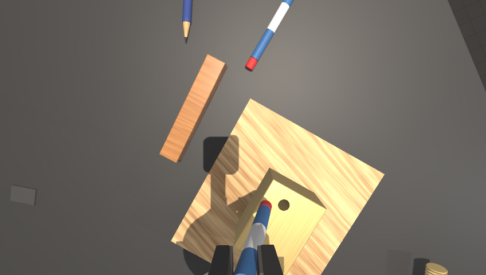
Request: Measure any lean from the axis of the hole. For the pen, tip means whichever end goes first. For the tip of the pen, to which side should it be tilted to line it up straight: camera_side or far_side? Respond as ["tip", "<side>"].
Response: ["tip", "camera_side"]
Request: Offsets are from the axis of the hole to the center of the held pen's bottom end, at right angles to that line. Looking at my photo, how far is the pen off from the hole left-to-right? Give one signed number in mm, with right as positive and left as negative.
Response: -15 mm
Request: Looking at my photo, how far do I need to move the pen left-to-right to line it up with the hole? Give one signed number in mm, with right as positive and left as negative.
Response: +15 mm
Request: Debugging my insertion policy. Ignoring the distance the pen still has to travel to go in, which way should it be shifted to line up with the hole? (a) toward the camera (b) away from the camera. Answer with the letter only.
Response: b
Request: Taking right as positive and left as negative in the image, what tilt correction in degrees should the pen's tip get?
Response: -8°
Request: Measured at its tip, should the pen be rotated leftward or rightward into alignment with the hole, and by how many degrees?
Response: Leftward, 8°
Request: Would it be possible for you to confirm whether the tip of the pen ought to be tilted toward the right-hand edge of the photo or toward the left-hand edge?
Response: It ought to be tilted toward the left-hand edge.
